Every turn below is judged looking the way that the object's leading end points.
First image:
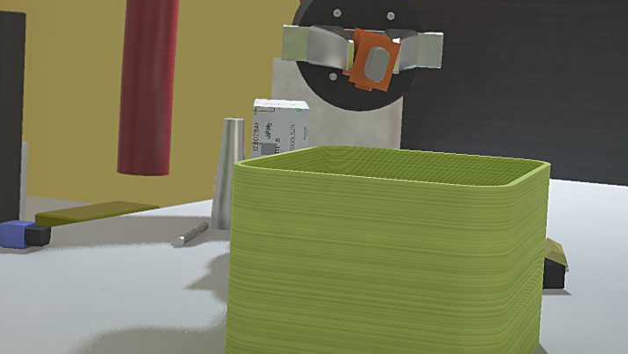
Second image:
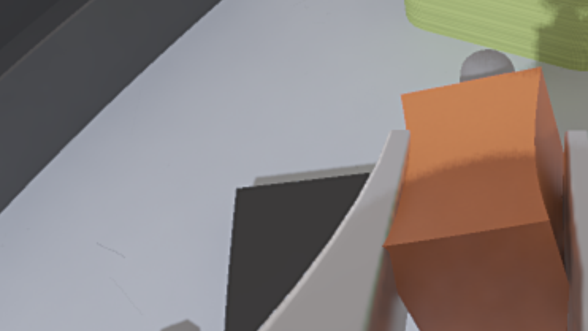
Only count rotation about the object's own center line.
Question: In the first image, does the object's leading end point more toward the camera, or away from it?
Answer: Toward

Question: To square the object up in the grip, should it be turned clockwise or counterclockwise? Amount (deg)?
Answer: Clockwise, 12.7°

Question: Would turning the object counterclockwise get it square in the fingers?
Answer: No
